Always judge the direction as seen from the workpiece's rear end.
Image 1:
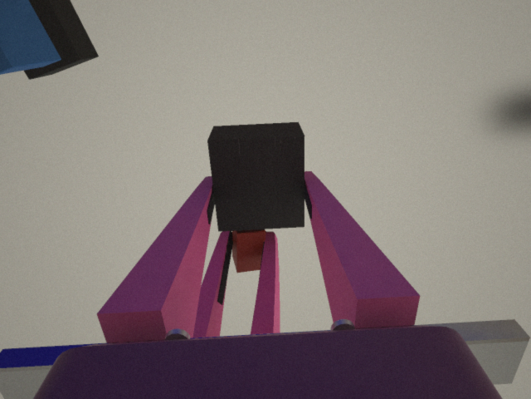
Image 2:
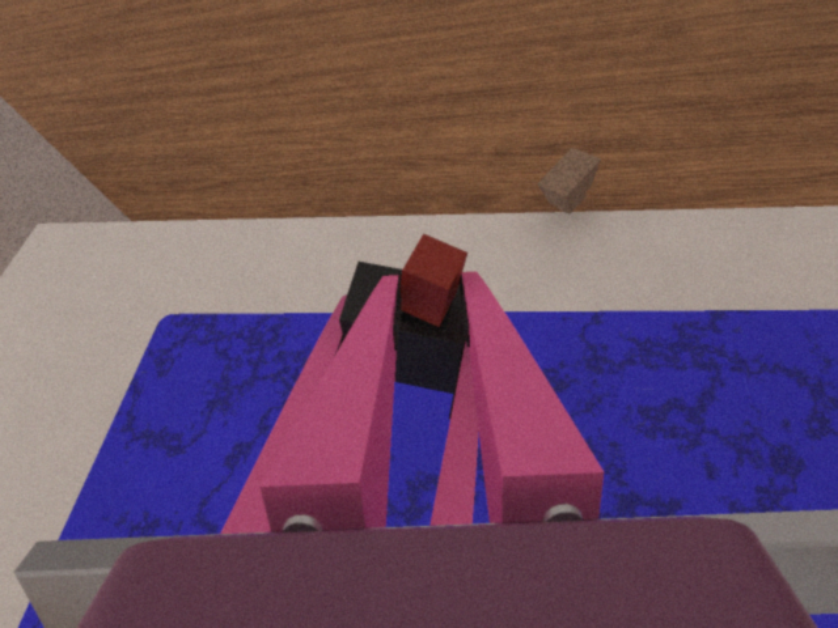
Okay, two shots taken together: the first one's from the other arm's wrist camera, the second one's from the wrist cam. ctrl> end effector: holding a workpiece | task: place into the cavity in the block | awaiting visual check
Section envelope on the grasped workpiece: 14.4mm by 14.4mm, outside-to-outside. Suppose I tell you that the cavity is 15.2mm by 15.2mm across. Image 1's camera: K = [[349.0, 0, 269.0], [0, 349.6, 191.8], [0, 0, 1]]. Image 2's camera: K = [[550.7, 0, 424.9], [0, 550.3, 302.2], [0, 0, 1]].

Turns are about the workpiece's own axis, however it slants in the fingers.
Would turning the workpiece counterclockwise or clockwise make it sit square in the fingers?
Counterclockwise
